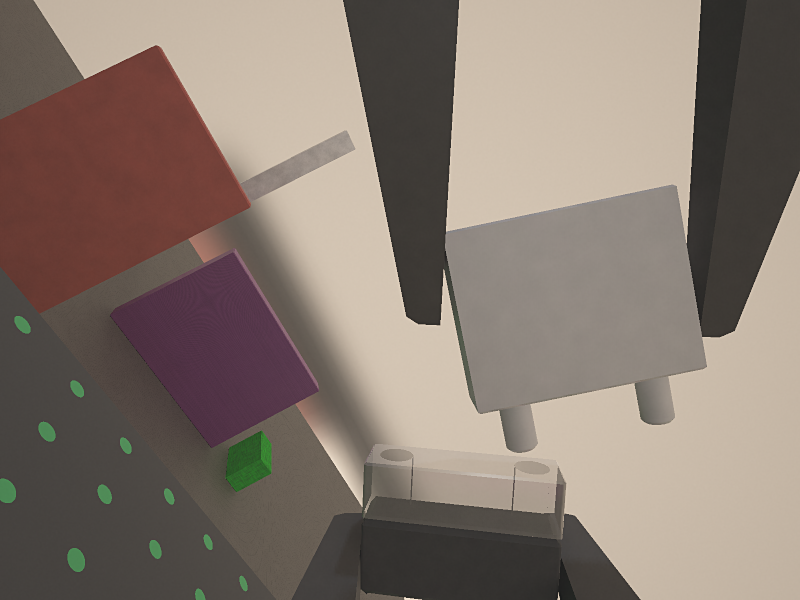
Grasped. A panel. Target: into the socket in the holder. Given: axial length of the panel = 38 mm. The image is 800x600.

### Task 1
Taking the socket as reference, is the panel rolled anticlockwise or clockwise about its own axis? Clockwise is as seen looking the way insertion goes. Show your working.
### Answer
Across its leading end, its midline runs from (507, 451) to (673, 417)
Matched to the socket, that would run from (506, 447) to (678, 421)
So it's rolled about 8° anticlockwise
Answer: Anticlockwise

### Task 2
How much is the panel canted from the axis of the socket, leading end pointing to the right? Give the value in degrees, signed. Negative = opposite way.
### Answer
14
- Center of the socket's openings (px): (463, 461)
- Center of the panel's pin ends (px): (590, 434)
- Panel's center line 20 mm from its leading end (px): (569, 319)
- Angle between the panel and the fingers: 14 degrees
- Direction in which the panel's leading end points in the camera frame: [0.20, 0.98, 0.07]
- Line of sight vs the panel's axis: 70 degrees
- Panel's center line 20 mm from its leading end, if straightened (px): (599, 317)
